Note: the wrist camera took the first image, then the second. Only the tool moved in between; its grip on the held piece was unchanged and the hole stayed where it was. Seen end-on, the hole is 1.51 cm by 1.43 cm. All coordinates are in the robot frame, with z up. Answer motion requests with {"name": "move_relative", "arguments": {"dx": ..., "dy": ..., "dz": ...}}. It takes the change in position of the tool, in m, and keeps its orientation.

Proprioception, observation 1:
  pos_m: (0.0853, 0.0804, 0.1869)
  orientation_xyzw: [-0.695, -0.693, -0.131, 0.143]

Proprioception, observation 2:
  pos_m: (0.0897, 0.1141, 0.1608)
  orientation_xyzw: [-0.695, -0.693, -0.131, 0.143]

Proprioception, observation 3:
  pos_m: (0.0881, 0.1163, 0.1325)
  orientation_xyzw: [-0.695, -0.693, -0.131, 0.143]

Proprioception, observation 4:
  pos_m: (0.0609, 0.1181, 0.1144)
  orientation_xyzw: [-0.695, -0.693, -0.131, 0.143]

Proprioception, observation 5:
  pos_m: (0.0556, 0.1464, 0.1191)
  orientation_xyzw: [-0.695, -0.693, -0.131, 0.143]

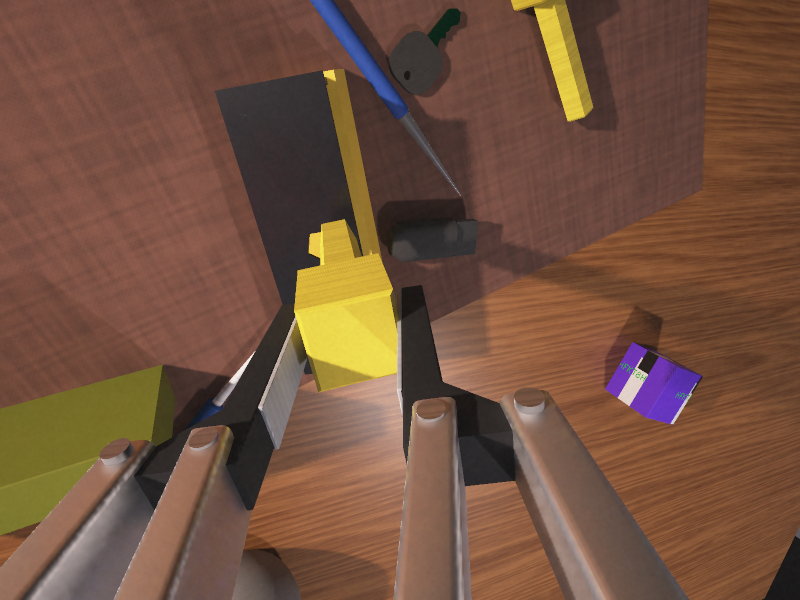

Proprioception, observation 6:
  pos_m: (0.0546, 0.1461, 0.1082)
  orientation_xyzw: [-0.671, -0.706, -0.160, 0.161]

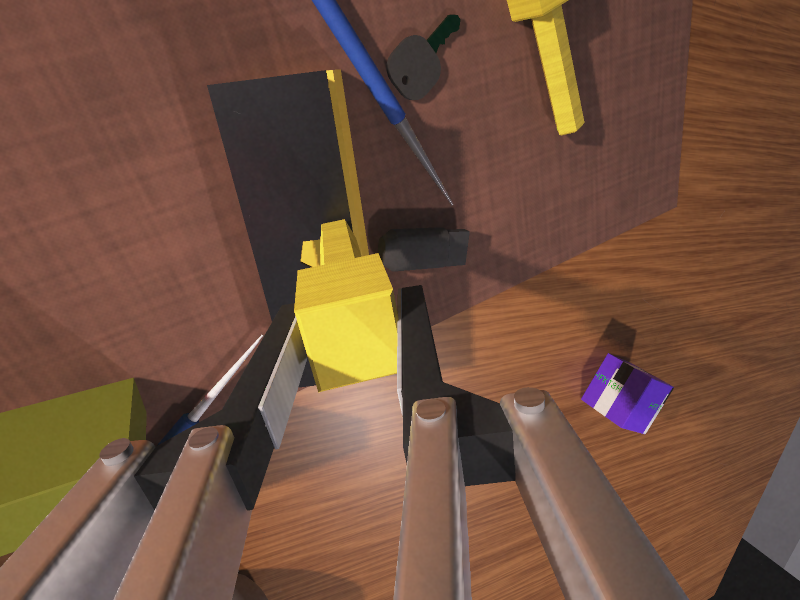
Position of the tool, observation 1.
(0.0853, 0.0804, 0.1869)
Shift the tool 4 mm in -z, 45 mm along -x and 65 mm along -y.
{"name": "move_relative", "arguments": {"dx": -0.0450, "dy": -0.0650, "dz": -0.0040}}
